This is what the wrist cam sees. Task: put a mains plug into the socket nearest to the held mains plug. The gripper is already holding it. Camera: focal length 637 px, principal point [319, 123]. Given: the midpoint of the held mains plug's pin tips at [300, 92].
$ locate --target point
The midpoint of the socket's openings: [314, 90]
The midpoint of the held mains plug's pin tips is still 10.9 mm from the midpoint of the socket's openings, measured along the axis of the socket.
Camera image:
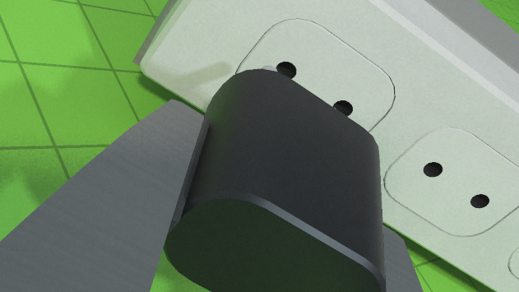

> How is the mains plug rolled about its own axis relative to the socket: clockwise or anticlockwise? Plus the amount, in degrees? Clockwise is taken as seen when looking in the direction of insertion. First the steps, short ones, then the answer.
Across its leading end, its midline runs from [262, 67] to [337, 117]
Matched to the socket, that would run from [262, 67] to [337, 117]
So it's rolled about 0°
=> 0°
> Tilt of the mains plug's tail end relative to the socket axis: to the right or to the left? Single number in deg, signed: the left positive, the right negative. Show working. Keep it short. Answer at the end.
Leading end at [300, 92]
50 mm back along its center line: [280, 236]
If it were straight, that would be at [282, 236]
The difference has a component of 1.8 px to the left
At about 5.45 px/mm, that's 1.8 / 5.45 = 0.3 mm
Its tail end leans asin(0.3 / 50) = 0° that way
=> 0
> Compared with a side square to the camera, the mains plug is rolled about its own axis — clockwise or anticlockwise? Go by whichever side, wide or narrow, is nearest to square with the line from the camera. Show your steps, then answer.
Across its leading end, its midline runs from [262, 67] to [337, 117]
Square to the camera, that would run from [254, 86] to [346, 99]
So it's rolled about 30° clockwise
=> Clockwise
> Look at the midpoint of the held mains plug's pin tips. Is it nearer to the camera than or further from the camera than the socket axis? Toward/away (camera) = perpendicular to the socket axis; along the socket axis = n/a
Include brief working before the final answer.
Leading end at [300, 92], socket at [314, 90]
Gap along the axis ≈ 10.9 mm
Pushed straight in, it lands at [303, 70]
Its miss has a component of 17.9 px nearer to the camera
Scale that way ≈ 3.25 px/mm
Offset = 17.9 / 3.25 = 5.5 mm
=> Nearer
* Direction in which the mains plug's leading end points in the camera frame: [0.05, -0.57, 0.82]
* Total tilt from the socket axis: 0°
